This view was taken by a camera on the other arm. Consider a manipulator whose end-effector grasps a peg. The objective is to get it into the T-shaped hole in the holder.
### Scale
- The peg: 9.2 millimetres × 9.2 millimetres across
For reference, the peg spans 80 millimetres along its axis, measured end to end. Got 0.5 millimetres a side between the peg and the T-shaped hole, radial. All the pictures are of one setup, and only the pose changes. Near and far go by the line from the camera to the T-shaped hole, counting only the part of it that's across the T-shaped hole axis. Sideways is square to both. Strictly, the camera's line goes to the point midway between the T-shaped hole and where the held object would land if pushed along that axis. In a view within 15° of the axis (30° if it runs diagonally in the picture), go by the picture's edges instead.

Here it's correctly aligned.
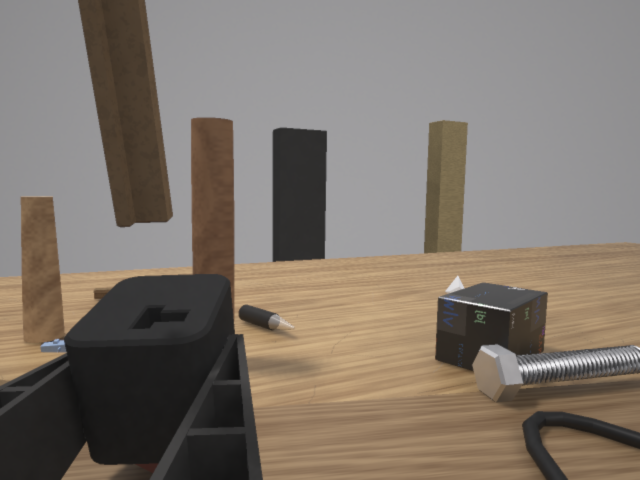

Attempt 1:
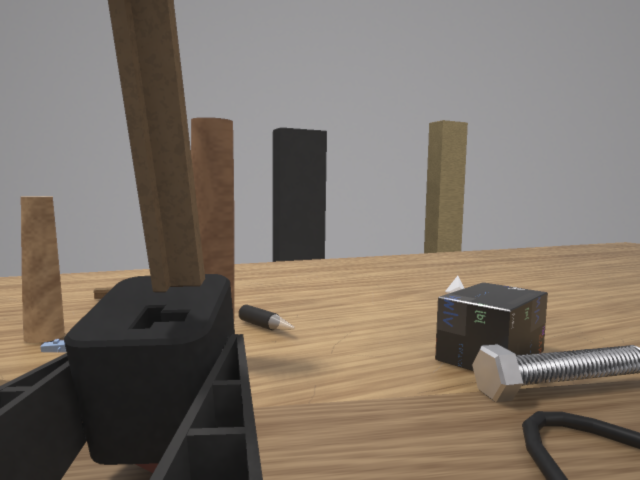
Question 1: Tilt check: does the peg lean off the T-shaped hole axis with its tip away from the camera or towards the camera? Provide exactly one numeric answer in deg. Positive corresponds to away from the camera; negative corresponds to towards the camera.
+0.7
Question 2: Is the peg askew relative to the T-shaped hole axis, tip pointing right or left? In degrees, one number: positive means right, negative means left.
+0.1
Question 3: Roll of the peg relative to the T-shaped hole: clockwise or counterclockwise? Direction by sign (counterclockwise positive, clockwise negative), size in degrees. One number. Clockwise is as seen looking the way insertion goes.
-1.7
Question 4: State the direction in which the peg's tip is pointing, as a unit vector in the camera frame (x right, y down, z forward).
[0.02, 0.95, 0.32]
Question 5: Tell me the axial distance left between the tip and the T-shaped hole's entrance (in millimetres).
7.5 mm

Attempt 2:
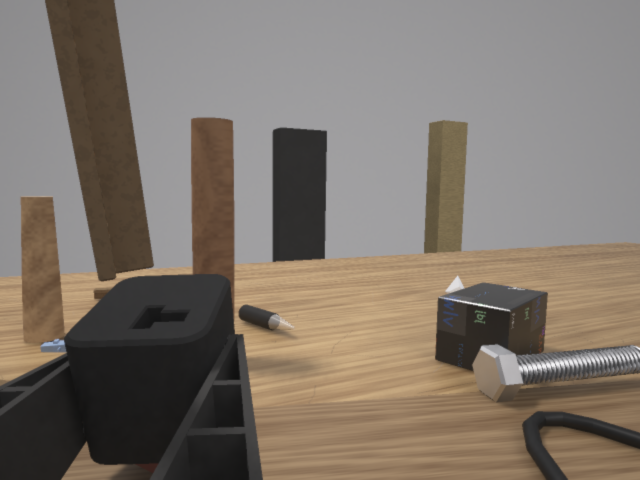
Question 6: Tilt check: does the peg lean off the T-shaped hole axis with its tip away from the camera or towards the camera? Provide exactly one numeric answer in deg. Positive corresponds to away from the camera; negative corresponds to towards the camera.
0.0
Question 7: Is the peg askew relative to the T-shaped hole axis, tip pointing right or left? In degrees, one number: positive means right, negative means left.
0.0
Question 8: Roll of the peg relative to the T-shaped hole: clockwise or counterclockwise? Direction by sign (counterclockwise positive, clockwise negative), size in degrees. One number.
+23.3
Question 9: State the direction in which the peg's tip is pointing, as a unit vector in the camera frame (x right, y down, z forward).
[0.03, 0.95, 0.31]
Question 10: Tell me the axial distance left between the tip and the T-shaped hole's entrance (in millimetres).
16.3 mm

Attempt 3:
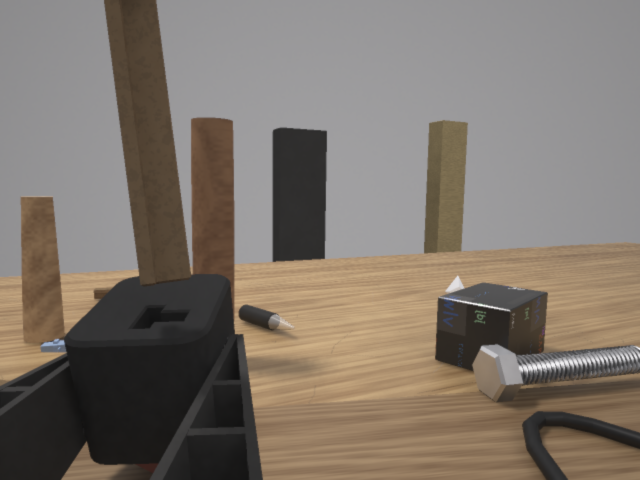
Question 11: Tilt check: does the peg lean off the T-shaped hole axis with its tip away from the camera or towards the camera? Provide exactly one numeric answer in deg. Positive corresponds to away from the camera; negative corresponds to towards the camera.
-18.3
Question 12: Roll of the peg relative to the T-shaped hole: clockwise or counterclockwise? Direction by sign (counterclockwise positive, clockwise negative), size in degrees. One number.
+12.7
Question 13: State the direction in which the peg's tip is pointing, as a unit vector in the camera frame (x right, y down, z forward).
[0.12, 0.99, 0.01]
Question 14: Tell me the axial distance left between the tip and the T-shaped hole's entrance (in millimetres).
9.7 mm

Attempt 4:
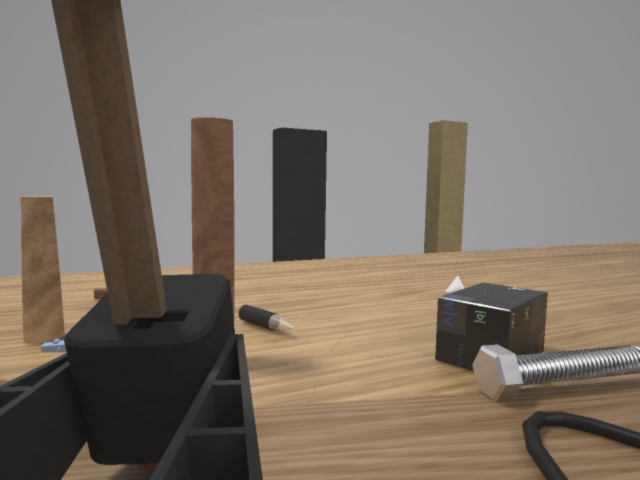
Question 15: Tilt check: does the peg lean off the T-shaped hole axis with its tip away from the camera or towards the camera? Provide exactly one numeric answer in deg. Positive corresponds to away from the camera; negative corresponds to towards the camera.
0.0
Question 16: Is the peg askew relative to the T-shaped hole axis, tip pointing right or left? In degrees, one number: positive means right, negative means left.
+0.3
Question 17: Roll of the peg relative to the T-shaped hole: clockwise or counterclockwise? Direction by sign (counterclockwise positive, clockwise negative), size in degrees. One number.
-0.9
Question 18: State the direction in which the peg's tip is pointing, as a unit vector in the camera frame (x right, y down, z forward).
[0.03, 0.95, 0.31]
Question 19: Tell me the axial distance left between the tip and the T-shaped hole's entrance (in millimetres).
0.2 mm

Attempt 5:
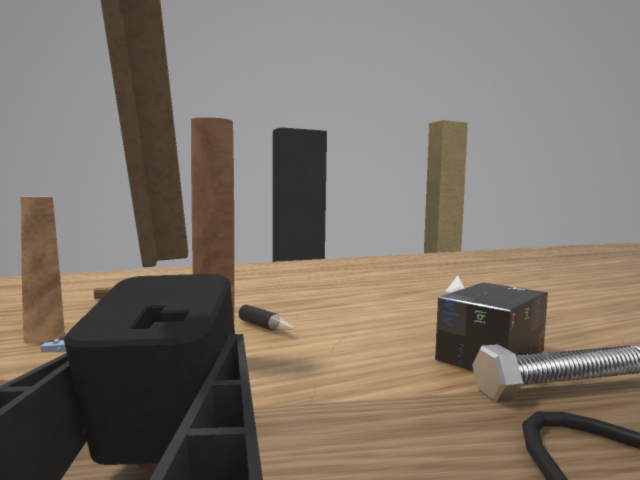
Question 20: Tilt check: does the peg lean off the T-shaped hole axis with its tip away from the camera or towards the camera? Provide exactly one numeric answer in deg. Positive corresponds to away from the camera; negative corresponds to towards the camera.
+5.1
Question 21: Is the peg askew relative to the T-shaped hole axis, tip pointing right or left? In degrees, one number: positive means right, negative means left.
-0.3
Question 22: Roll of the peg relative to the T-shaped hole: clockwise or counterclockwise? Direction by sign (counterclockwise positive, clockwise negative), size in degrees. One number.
+13.1
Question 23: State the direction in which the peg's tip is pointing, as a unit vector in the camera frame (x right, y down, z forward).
[-0.01, 0.92, 0.39]
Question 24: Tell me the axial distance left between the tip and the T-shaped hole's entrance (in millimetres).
12.2 mm

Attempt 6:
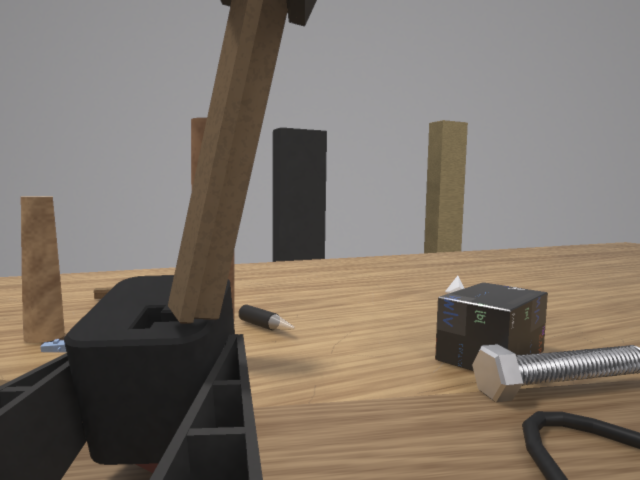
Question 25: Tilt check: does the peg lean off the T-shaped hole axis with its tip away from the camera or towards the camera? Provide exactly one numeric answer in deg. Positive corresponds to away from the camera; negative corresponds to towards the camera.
-5.6
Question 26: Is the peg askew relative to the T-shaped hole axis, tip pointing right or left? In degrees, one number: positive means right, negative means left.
-18.1
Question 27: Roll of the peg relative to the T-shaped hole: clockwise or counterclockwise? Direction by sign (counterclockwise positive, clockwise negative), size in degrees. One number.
+30.3
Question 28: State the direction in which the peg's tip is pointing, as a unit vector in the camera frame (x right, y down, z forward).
[-0.24, 0.96, 0.12]
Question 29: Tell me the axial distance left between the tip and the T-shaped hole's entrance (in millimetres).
2.1 mm

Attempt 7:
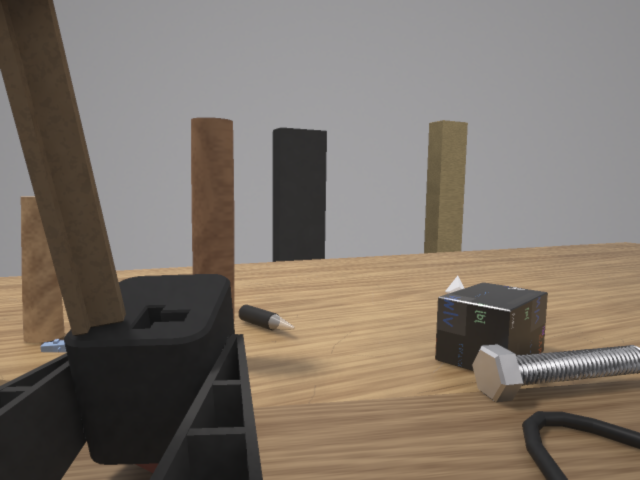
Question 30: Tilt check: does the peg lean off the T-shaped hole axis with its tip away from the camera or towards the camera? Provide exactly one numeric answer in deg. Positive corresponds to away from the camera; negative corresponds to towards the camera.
-3.5
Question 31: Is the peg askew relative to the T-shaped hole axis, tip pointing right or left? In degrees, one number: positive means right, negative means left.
+2.7
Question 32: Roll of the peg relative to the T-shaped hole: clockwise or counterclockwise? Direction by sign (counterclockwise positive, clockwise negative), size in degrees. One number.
+13.7
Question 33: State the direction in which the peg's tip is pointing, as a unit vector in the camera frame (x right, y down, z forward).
[0.09, 0.96, 0.28]
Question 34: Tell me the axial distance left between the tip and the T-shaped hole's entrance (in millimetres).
0.6 mm
